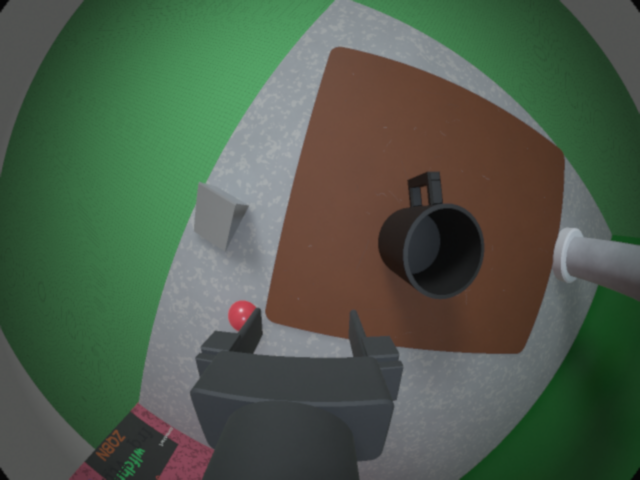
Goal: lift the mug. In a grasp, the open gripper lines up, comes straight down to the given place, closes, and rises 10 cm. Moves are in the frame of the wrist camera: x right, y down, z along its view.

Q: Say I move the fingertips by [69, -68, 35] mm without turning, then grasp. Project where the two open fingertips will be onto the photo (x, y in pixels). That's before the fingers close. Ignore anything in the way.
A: [351, 230] and [421, 232]

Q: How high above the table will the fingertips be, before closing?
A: 52 mm

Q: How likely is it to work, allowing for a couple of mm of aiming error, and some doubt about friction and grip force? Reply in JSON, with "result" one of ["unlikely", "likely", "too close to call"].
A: {"result": "likely"}
